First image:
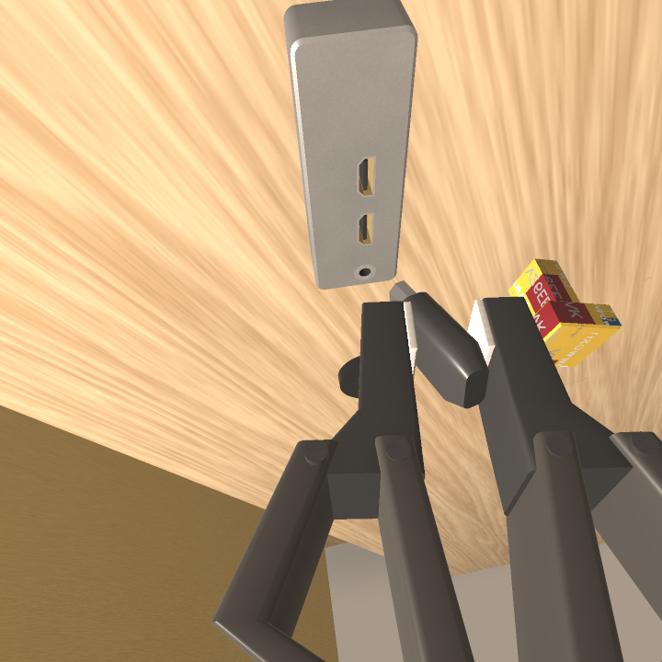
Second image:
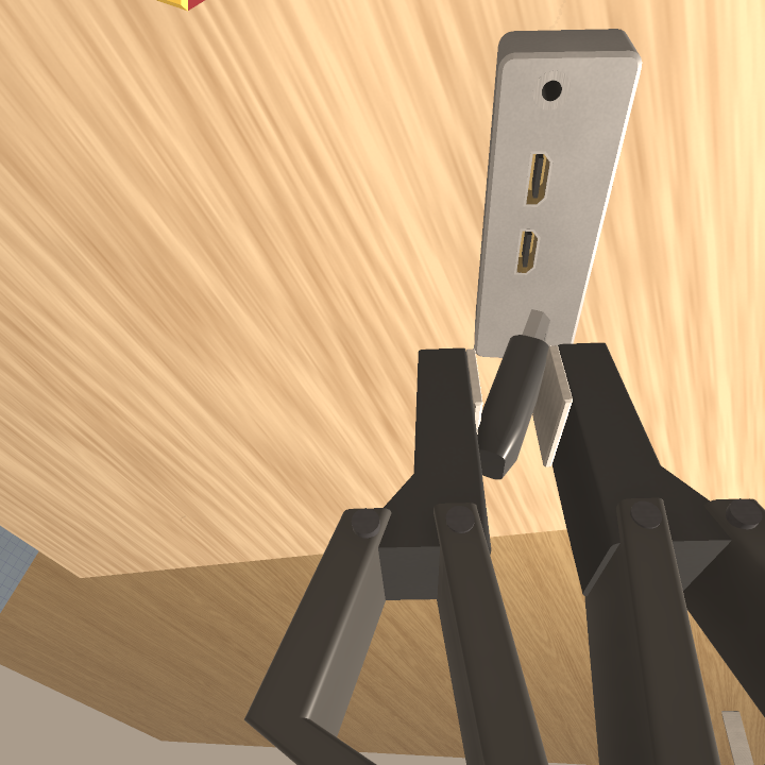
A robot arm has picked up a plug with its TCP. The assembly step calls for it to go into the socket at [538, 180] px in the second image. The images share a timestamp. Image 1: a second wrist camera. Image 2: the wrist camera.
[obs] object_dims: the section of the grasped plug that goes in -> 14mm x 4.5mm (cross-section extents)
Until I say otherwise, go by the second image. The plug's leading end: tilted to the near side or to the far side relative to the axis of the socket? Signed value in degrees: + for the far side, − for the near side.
-10
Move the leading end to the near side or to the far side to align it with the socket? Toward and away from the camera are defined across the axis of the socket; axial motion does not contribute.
near side
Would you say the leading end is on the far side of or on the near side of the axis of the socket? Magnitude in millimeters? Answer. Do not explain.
far side, 14.6 mm
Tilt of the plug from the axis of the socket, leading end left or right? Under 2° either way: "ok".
right
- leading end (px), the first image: (396,302)
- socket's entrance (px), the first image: (365,229)
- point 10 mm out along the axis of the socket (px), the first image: (370,249)
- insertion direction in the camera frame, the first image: [-0.14, -0.81, 0.57]
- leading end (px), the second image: (538,330)
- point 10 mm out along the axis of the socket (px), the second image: (540,197)
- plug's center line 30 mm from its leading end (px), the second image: (499,437)
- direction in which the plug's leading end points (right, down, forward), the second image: [0.40, -0.80, 0.45]
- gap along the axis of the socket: 46.2 mm
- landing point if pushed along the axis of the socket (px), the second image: (529,230)
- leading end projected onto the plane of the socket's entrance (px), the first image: (366,196)
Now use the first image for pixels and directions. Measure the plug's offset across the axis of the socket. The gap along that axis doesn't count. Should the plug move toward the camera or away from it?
away
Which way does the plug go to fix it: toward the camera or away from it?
Away from the camera, 14.6 mm.
